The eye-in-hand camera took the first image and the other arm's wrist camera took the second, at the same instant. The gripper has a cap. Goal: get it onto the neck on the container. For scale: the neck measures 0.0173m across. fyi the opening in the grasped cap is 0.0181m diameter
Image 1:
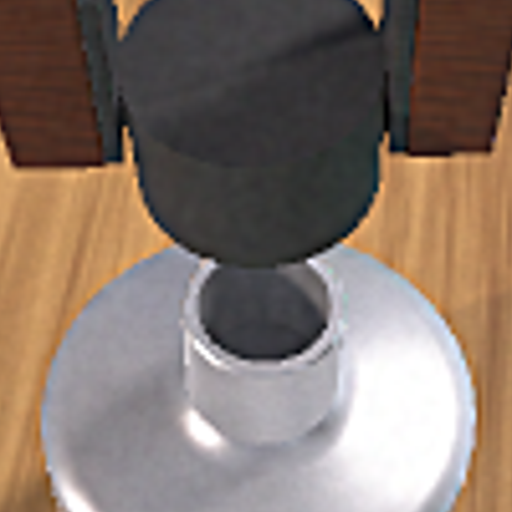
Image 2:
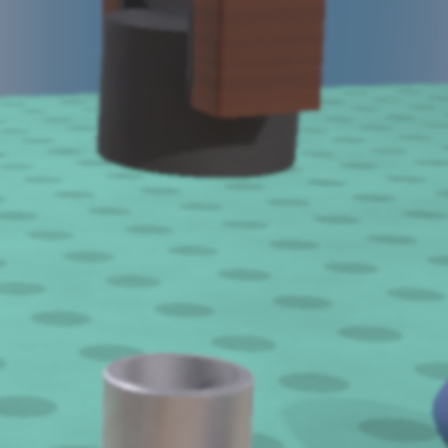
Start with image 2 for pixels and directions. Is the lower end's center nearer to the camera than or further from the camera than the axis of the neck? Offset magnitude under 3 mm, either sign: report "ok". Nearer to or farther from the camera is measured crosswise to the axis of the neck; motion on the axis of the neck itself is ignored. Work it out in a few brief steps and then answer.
Image 2: lower end at (194, 158), neck at (178, 372)
Image 1: lower end at (260, 168), neck at (264, 304)
Let g be the gap along the axis, d the offset away from image 2's camera, and s the offset to the right in image 2
s ≈ 0.8 mm
In image 2 it looks 23.9 mm out along the axis: 0.96 g + 0.27 d = 23.9
In image 1 it looks -0.7 mm across the axis (right is positive): 0.96 d - 0.28 s = -0.7
Solving: g = 25.0 mm, d = -0.5 mm
Answer: ok
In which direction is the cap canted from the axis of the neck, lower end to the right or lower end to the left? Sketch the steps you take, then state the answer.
Lower end at (194, 158)
10 mm back along its center line: (201, 68)
If it were straight, that would be at (198, 67)
The difference has a component of 3.0 px to the right
At about 9.2 px/mm, that's 3.0 / 9.2 = 0.3 mm
Its tail end leans asin(0.3 / 10) = 2° that way, so its lower end points to the left
Answer: left
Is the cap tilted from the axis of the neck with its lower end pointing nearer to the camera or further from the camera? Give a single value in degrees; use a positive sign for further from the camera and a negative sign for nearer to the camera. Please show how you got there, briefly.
If it were straight, the cap would be seen about 82° from end-on
It's seen about 79° from end-on
Its tail end leans 82 - 79 = 3° nearer to the camera, so its lower end points further from the camera
Answer: 3
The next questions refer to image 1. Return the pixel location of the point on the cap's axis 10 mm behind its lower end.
(255, 100)
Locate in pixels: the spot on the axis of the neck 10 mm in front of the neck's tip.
(266, 253)
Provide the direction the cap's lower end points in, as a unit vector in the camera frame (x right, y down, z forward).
[-0.06, 0.52, 0.85]
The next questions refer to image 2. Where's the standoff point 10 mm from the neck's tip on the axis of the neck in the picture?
(181, 287)
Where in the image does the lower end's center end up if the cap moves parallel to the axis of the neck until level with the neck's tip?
(185, 373)
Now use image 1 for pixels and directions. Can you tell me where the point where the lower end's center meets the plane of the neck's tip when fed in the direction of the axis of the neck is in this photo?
(258, 310)
